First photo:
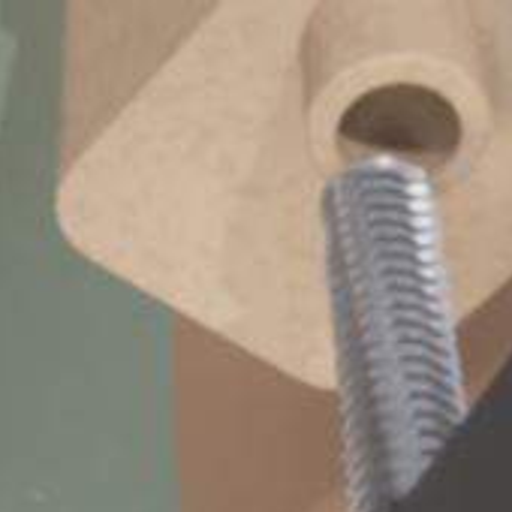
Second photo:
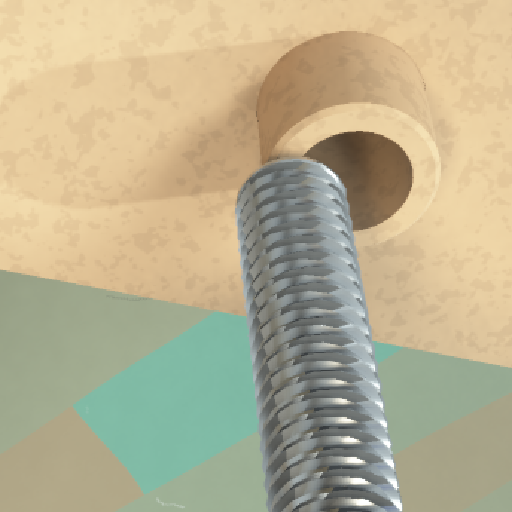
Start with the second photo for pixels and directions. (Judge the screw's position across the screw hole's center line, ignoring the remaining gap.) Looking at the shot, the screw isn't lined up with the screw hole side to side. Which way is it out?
Left
